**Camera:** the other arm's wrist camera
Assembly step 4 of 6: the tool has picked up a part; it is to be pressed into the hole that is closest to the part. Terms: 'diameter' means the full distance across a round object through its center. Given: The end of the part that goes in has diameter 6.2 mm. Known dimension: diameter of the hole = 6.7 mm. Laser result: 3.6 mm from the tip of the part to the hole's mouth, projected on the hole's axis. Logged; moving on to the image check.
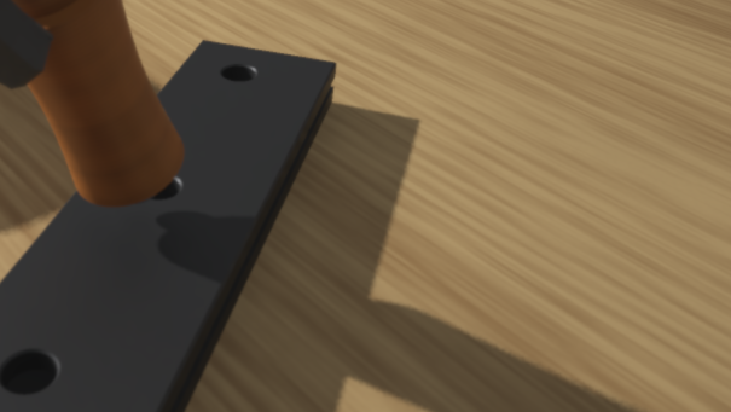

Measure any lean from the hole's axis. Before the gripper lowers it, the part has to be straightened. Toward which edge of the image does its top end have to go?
Right
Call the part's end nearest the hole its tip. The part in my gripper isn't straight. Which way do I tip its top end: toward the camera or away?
Away from the camera.
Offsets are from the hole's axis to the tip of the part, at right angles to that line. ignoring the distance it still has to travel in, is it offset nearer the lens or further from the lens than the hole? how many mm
nearer the lens, 6 mm
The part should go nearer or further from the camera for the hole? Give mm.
Further, 6 mm.
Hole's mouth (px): (159, 186)
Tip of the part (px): (141, 188)
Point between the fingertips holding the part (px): (54, 2)
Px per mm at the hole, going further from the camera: 3.7
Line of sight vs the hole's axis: 55°
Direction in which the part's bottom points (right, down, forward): [0.23, 0.61, 0.76]
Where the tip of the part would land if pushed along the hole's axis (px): (142, 208)
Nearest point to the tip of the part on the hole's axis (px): (158, 167)
